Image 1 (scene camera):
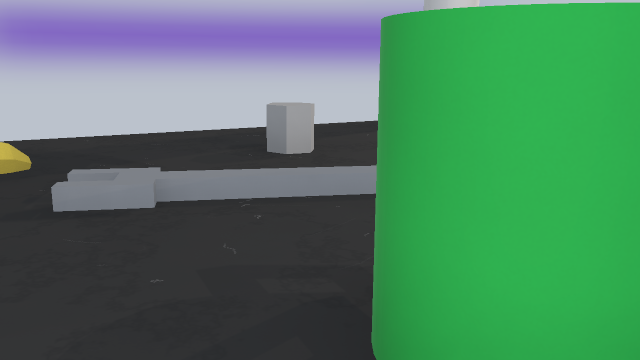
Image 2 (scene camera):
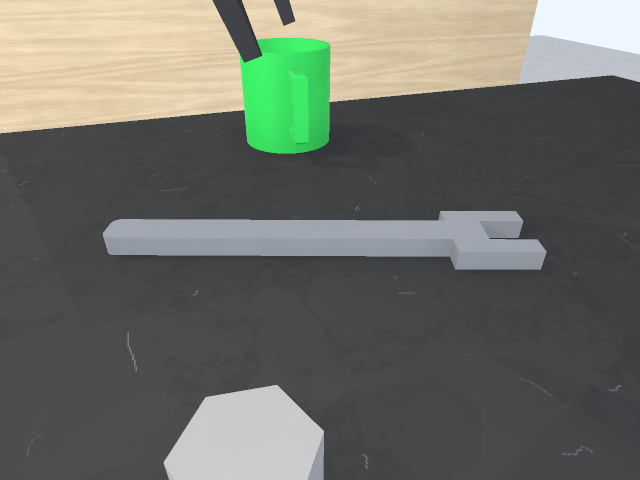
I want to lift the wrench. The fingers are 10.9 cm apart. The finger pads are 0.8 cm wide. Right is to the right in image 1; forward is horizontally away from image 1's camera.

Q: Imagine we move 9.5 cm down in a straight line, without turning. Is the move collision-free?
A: Yes
